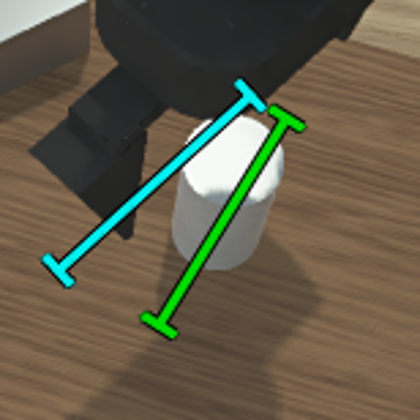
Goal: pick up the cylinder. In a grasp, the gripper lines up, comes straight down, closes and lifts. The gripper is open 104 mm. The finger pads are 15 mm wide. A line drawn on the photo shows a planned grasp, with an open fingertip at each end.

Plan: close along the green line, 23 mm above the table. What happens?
It's held firmly, and lifts cleanly.
